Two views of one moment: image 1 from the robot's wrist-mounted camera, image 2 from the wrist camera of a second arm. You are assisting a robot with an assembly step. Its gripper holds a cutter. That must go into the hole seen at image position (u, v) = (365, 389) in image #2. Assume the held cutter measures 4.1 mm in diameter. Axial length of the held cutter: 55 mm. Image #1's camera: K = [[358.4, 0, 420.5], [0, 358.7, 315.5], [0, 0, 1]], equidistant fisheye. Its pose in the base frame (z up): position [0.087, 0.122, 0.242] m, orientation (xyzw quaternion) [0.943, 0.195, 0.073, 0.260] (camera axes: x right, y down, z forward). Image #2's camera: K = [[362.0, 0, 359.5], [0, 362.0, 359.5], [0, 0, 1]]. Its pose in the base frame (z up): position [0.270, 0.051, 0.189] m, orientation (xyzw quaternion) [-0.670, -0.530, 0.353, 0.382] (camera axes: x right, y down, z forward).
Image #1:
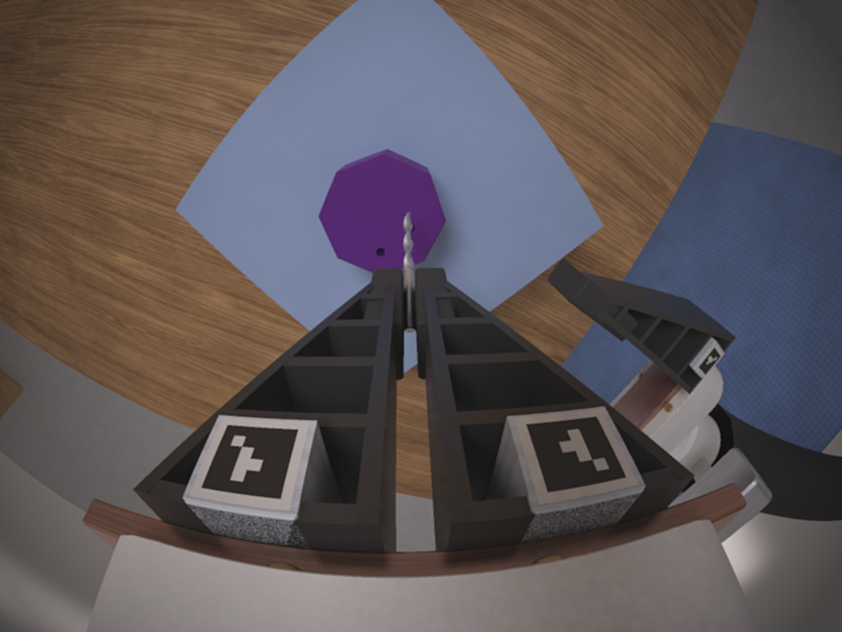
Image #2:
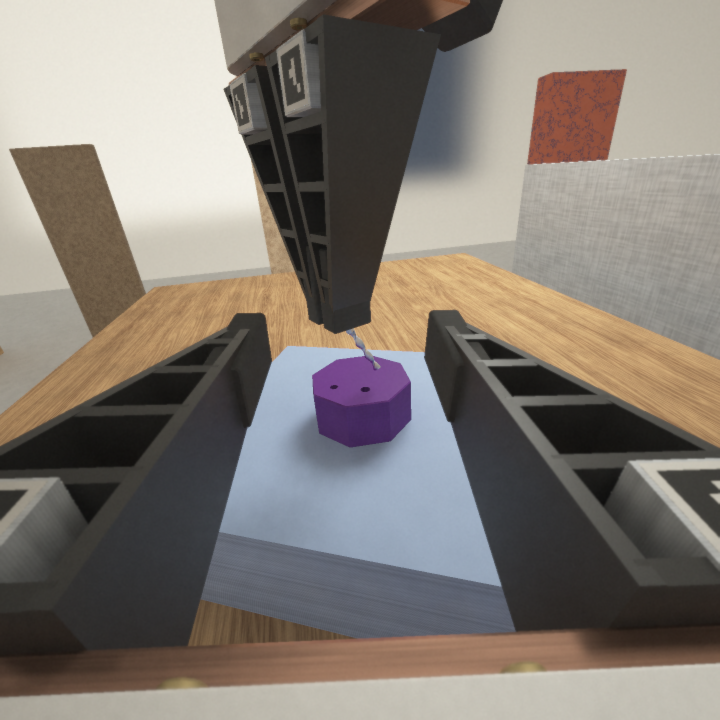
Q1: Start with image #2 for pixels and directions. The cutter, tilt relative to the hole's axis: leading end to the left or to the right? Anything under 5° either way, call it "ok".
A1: Right
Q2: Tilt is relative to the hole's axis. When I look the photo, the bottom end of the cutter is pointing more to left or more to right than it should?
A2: right
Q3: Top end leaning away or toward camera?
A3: toward
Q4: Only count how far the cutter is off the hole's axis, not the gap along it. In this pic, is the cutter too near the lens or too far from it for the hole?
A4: Too far
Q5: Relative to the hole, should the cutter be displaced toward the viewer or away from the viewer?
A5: Toward the viewer
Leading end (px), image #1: [408, 214]
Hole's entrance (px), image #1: [409, 227]
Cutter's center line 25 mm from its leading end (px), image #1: [408, 260]
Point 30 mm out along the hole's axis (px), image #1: [409, 251]
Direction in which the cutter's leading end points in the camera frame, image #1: [-0.03, -0.87, 0.49]
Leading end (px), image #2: [377, 368]
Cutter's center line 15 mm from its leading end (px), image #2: [364, 350]
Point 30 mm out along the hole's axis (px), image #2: [361, 338]
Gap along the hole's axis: 9 mm
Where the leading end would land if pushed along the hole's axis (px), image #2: [378, 383]
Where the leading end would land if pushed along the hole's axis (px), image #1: [408, 208]
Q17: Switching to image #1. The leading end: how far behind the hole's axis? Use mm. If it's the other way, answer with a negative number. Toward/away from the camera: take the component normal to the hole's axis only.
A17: -9
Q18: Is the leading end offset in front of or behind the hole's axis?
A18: In front
